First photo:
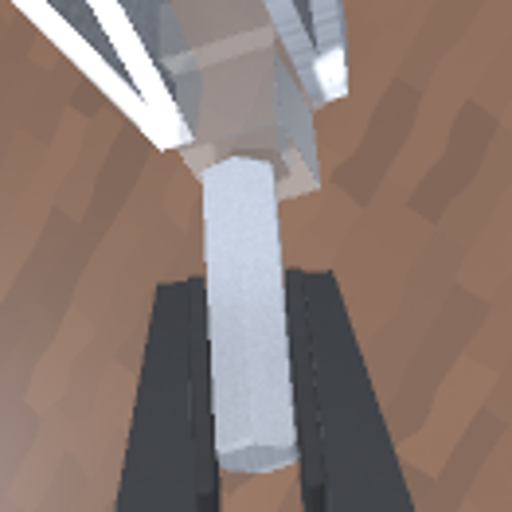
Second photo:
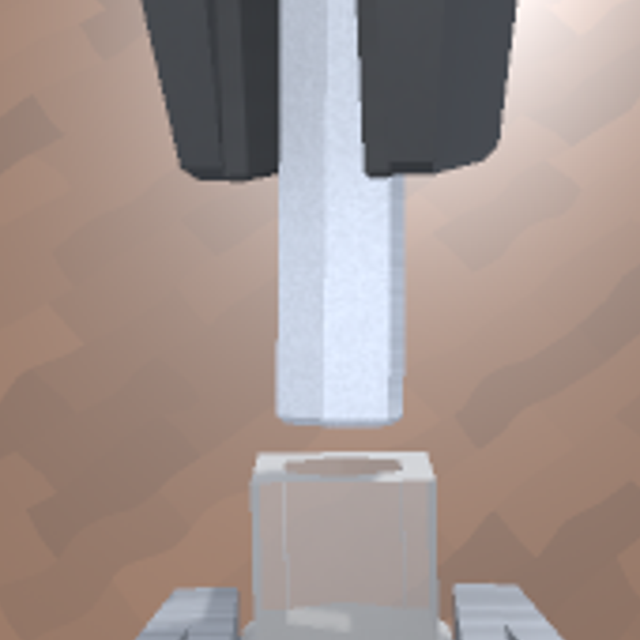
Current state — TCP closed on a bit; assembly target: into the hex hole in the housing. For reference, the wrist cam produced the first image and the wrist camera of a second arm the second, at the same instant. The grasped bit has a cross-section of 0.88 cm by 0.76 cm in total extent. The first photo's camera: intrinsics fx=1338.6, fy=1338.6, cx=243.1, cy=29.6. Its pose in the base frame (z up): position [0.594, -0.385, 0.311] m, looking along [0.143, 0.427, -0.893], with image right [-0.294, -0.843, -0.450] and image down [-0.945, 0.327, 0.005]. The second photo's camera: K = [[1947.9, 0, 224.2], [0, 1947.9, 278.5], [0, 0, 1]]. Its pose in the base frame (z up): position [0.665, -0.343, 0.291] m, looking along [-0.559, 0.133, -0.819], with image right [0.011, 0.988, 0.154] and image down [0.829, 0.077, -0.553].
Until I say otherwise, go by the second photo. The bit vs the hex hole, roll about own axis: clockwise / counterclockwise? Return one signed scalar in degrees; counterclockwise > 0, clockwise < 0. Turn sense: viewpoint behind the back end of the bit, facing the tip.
-14.9

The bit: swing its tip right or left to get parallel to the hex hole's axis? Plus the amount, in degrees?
1.8° right

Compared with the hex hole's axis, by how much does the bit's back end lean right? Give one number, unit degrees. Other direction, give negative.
+1.8

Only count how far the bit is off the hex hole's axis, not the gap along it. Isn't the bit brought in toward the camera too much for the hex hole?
Yes

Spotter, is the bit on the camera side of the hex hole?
Yes

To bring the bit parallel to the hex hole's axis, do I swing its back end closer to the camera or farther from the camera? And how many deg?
4.3° closer

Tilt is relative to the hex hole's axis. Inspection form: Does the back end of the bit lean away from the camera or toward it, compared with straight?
The back end leans 4.3° away from the camera.

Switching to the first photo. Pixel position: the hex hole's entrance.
(250, 171)

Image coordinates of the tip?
(238, 174)

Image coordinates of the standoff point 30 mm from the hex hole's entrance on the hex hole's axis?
(269, 414)

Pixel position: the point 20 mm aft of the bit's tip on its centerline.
(250, 342)

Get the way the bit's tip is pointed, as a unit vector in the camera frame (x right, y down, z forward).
[-0.06, -0.78, 0.63]

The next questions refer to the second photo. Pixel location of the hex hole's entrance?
(342, 466)

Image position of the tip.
(340, 423)

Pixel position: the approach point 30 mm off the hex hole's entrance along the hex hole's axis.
(333, 30)

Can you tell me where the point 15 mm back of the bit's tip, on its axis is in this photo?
(342, 199)

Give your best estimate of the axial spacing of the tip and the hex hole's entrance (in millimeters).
4

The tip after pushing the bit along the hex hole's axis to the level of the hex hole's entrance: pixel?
(341, 476)

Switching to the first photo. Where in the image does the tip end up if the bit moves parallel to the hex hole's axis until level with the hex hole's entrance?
(237, 148)
